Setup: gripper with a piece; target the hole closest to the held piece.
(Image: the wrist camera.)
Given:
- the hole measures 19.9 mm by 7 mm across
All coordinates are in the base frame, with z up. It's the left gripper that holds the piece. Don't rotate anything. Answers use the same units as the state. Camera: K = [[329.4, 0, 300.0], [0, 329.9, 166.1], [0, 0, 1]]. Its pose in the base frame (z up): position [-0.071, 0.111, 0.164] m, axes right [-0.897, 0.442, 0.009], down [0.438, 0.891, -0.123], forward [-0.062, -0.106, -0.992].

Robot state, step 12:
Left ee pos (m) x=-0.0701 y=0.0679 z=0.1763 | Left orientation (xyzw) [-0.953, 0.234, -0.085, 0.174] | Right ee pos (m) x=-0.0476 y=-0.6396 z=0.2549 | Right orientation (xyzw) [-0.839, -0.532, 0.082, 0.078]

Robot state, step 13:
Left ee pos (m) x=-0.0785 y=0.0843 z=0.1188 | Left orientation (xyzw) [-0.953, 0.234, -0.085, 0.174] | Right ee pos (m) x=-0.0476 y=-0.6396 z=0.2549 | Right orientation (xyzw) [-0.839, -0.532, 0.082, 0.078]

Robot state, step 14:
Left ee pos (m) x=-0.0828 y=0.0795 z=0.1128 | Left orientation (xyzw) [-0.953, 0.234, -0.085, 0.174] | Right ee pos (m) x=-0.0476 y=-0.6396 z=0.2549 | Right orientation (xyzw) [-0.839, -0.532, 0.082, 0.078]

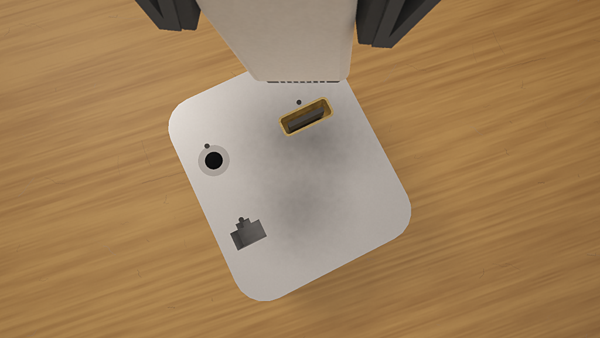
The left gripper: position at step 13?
x=-0.0785 y=0.0843 z=0.1188
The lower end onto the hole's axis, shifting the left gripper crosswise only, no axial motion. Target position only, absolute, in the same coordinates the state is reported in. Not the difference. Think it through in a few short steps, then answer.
Now at x=-0.0828 y=0.0795 z=0.1128
Move by x=-0.0021 y=0.0001 z=0.0000
x: -0.0828 - 0.0021 = -0.0849
y: 0.0795 + 0.0001 = 0.0796
z: 0.1128 + 0.0000 = 0.1128
=> x=-0.0849 y=0.0796 z=0.1128
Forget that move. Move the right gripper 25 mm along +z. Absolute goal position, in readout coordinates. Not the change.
x=-0.0476 y=-0.6396 z=0.2799
